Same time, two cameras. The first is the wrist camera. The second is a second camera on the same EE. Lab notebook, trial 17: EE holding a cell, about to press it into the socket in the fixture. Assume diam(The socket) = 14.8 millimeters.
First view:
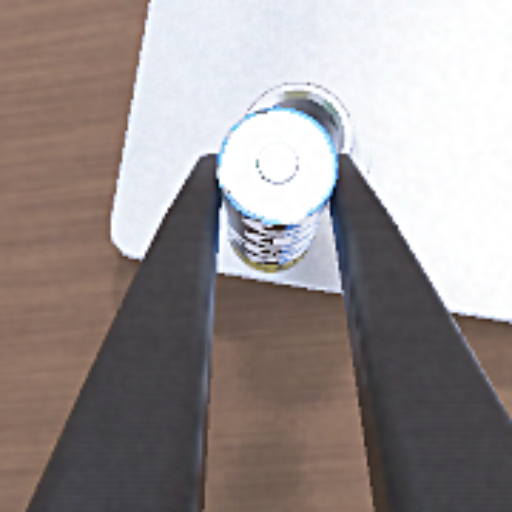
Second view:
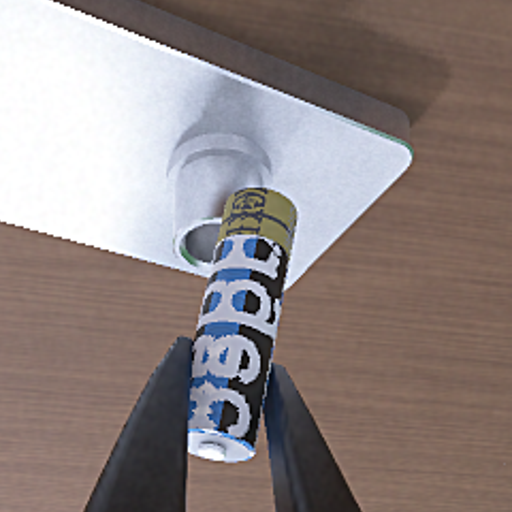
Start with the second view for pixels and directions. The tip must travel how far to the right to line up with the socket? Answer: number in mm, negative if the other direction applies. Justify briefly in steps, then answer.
Tip at [261, 210], socket at [218, 248]
Gap along the axis ≈ 2.1 mm
Pushed straight in, it lands at [261, 202]
Its miss has a component of 42.9 px to the right
Scale that way ≈ 4.85 px/mm
Offset = 42.9 / 4.85 = 8.8 mm
So: -8.8
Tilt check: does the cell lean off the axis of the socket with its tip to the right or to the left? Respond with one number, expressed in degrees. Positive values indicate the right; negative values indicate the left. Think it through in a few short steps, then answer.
Tip at [261, 210]
50 mm back along its center line: [212, 447]
If it were straight, that would be at [267, 449]
The difference has a component of 54.8 px to the left
At about 5.99 px/mm, that's 54.8 / 5.99 = 9.1 mm
Its rear end leans asin(9.1 / 50) = 10° that way, so its tip points to the right
So: 10
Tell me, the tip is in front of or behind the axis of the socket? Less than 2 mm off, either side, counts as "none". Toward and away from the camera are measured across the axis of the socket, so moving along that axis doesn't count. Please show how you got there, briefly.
The second view: tip at [261, 210], socket at [218, 248]
The first view: tip at [270, 231], socket at [295, 138]
Let g be the gap along the axis, d the offset away from the second view's camera, and s the offset to the right in the second view
s ≈ 8.9 mm
In the second view it looks -7.1 mm out along the axis: 0.8 g + 0.61 d - 0.02 s = -7.1
In the first view it looks -10.4 mm out along the axis: 0.22 g + 0.93 d + 0.28 s = -10.4
Solving: g = 2.3 mm, d = -14.4 mm
So: in front
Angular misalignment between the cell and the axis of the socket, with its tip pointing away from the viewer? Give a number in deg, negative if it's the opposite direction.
-1
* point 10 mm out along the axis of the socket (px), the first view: [288, 127]
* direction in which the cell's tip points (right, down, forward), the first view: [0.01, 0.16, 0.99]
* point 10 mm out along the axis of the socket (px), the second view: [218, 287]
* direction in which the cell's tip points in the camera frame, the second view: [0.20, -0.90, 0.38]
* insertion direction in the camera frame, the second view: [0.02, -0.91, 0.42]
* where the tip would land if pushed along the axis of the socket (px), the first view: [272, 232]
